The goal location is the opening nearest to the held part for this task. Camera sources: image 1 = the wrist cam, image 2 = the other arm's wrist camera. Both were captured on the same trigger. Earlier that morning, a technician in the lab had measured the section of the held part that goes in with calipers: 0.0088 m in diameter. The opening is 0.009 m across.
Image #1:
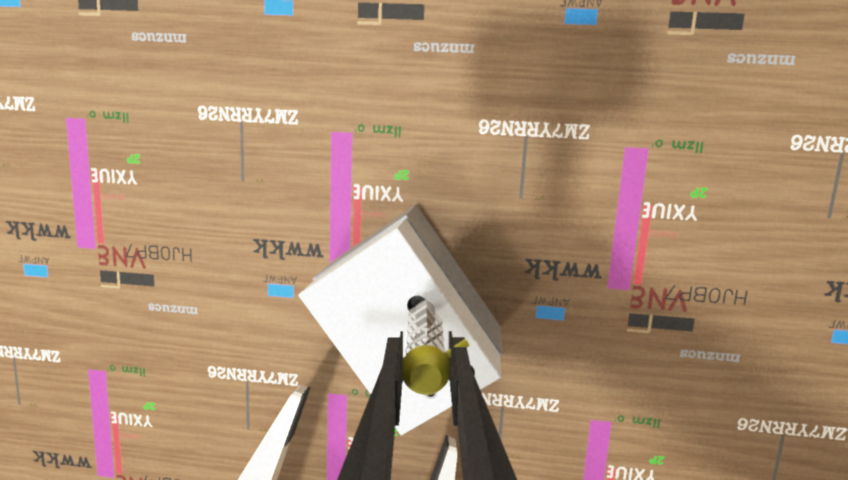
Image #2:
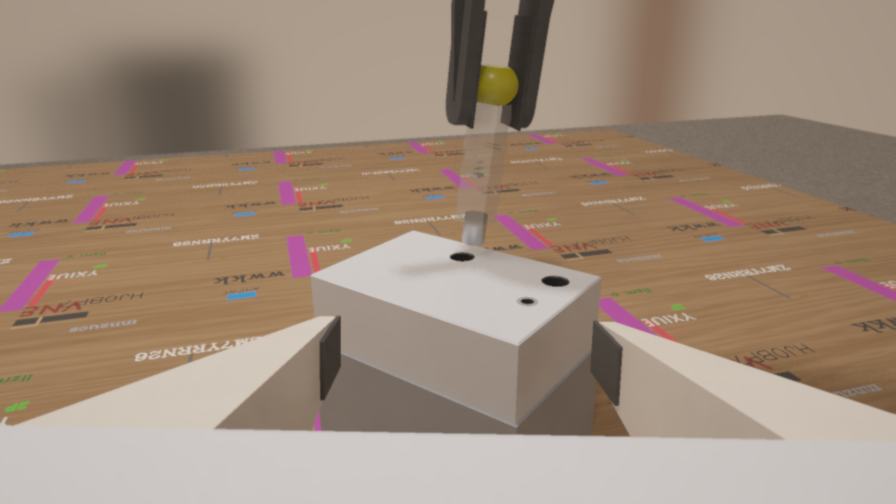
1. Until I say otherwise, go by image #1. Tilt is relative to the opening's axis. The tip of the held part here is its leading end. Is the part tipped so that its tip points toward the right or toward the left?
Its tip points toward the left.
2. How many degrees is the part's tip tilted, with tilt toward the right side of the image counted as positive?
-6°
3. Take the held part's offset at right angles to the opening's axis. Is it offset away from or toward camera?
Toward
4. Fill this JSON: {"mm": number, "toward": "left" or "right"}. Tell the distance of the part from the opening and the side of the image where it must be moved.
{"mm": 4.2, "toward": "left"}
